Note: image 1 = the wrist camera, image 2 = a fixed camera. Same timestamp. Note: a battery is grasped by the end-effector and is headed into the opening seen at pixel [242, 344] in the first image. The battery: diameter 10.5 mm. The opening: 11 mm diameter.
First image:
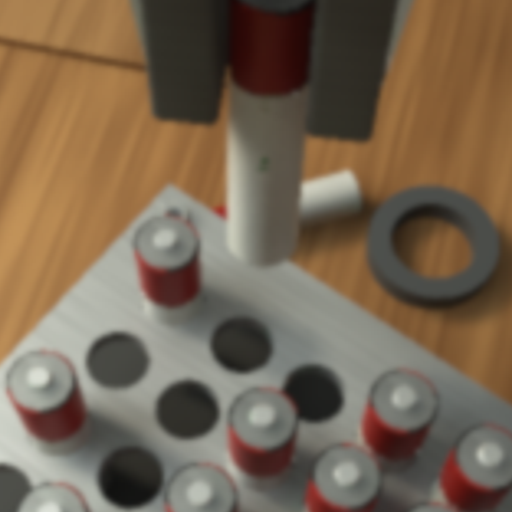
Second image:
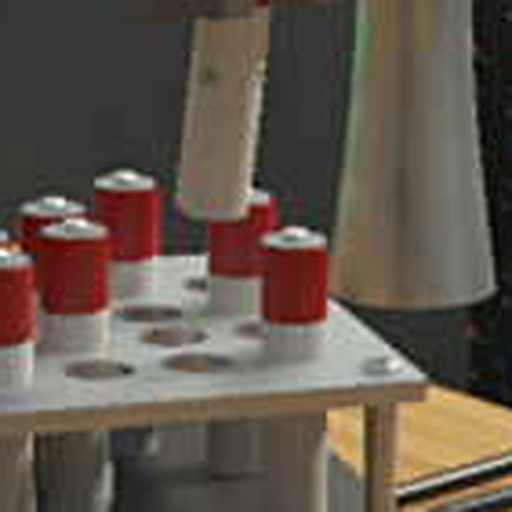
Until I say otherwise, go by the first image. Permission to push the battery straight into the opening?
No. Tilt the battery's upper end 8° toward the camera, pivoting on its tip. Shift the battery 3 mm left and 5 mm toward the camera. Then guide it straight in.
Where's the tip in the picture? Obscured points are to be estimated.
(262,241)
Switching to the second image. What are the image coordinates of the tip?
(211,209)
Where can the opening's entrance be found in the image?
(196,362)
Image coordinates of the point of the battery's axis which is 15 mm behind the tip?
(222,111)
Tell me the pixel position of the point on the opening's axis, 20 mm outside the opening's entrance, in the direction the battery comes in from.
(196,230)
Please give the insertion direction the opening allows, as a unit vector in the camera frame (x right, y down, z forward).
[-0.01, 0.99, 0.15]
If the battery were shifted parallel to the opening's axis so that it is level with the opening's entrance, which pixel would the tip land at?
(210,372)
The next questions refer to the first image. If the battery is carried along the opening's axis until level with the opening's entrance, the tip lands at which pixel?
(259,319)
